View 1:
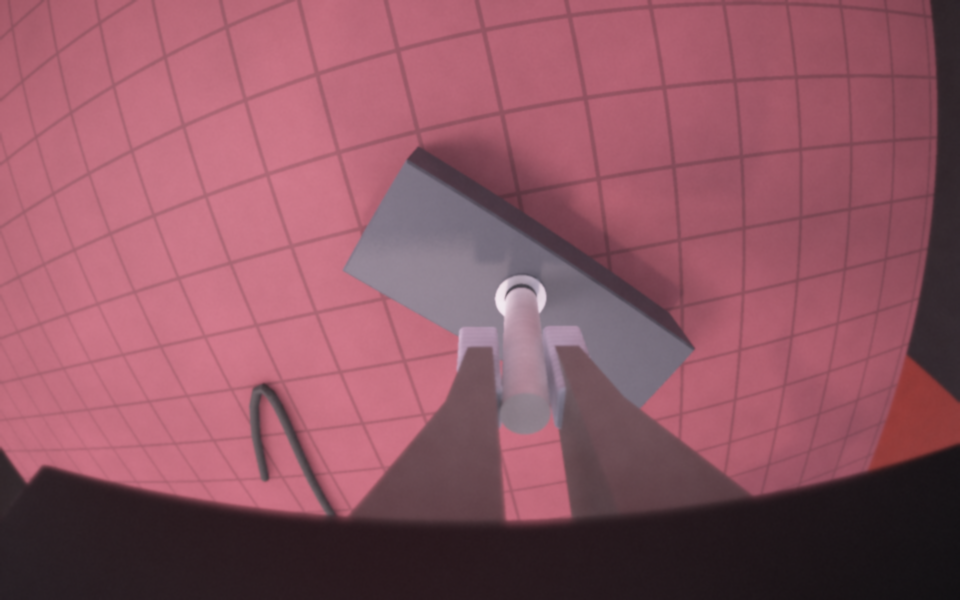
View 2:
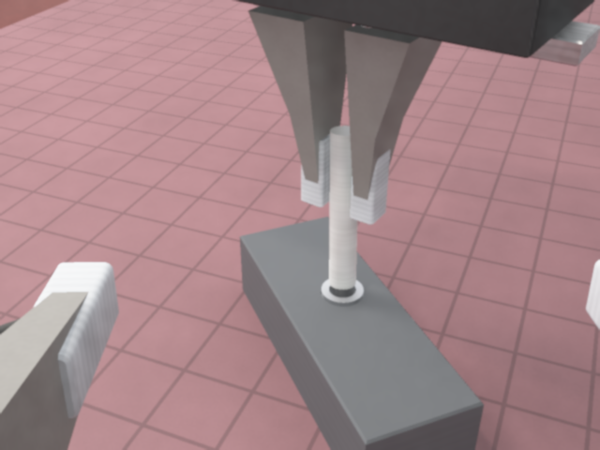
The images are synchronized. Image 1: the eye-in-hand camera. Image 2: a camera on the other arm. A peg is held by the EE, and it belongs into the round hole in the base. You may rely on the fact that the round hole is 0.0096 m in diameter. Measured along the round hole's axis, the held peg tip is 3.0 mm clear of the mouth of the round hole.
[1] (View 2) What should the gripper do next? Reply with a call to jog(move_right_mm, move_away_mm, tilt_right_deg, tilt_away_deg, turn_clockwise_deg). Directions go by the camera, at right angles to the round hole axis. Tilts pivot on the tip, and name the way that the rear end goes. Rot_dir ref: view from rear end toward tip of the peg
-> jog(0.1, -0.1, 1, -6, 0)
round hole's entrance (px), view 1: (520, 298)
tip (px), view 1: (521, 303)
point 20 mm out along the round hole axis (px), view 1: (527, 332)
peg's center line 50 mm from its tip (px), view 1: (524, 397)
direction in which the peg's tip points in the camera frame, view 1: [0.06, -0.36, 0.93]
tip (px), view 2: (342, 282)
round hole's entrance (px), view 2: (342, 289)
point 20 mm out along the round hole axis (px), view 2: (344, 242)
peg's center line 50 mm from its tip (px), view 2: (344, 148)
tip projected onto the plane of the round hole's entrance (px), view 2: (342, 289)
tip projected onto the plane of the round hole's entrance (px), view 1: (520, 298)
